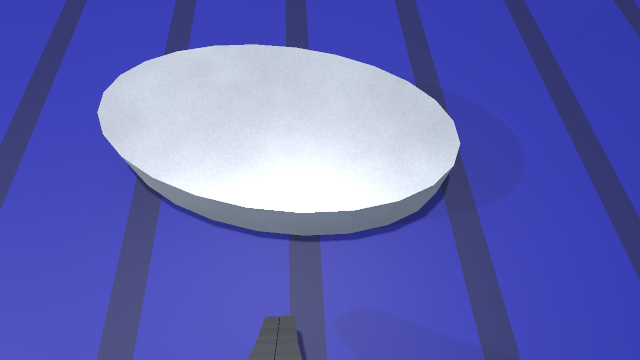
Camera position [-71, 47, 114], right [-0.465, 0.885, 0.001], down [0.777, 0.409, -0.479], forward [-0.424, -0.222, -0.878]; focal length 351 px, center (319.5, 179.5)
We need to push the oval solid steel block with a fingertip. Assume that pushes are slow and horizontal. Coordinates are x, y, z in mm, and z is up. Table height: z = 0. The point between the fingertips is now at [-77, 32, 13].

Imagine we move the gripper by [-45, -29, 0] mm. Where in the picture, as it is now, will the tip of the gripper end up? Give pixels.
[275, 154]

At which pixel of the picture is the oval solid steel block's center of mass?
[277, 133]

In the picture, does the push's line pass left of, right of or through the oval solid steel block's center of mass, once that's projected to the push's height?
Through it

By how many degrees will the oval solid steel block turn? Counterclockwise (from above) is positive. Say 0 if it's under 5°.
0

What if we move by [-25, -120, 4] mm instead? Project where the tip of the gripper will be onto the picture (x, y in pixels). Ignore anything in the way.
[30, 91]
